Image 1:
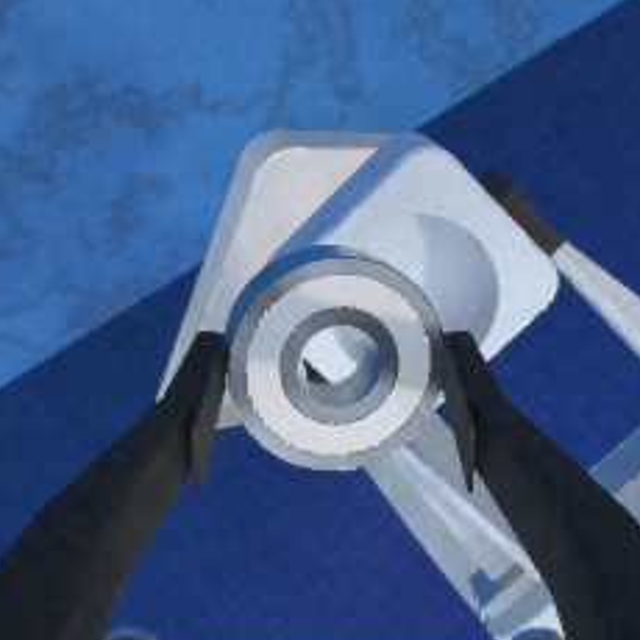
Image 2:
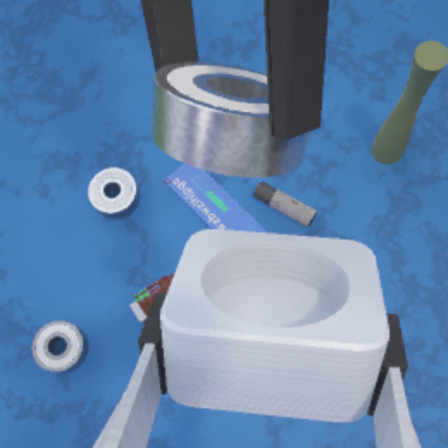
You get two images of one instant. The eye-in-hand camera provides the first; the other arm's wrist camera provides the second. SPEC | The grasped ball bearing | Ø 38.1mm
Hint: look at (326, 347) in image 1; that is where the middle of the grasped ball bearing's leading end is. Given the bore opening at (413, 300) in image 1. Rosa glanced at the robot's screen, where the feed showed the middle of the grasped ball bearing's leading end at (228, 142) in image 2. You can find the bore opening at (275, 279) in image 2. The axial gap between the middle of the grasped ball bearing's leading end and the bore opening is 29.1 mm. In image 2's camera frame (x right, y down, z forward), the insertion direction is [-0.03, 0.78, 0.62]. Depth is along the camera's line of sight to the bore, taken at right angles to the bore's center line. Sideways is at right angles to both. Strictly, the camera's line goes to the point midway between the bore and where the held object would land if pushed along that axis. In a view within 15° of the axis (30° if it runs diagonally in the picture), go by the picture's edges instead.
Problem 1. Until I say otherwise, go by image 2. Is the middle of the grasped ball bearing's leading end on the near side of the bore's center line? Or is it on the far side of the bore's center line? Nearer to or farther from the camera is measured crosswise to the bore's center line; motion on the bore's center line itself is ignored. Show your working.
Image 2: leading end at (228, 142), bore at (275, 279)
Image 1: leading end at (326, 347), bore at (413, 300)
Let g be the gap along the axis, d the offset away from image 2's camera, and s the offset to the right in image 2
s ≈ -13.5 mm
In image 2 it looks 32.8 mm out along the axis: 0.82 g + 0.57 d + 0.04 s = 32.8
In image 1 it looks -0.3 mm out along the axis: 0.35 g - 0.89 d - 0.31 s = -0.3
Solving: g = 29.2 mm, d = 16.5 mm
Answer: far side
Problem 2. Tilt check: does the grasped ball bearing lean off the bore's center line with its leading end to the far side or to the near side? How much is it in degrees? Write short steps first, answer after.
If it were straight, the grasped ball bearing would be seen about 70° from end-on
It's seen about 69° from end-on
Its tail end leans 70 - 69 = 1° to the near side, so its leading end points to the far side
Answer: 1 degree to the far side
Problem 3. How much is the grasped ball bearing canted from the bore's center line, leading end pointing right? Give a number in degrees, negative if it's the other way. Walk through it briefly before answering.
Leading end at (228, 142)
10 mm back along its center line: (235, 100)
If it were straight, that would be at (229, 100)
The difference has a component of 6.0 px right
At about 4.25 px/mm, that's 6.0 / 4.25 = 1.4 mm
Its tail end leans asin(1.4 / 10) = 8° that way, so its leading end points left
Answer: -8
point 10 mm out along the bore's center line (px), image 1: (421, 314)
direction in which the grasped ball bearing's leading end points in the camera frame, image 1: [-0.19, -0.21, 0.96]
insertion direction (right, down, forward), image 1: [-0.08, -0.31, 0.95]
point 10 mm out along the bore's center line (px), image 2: (278, 245)
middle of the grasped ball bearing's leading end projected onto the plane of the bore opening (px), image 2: (227, 243)
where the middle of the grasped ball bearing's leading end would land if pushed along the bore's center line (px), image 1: (316, 299)
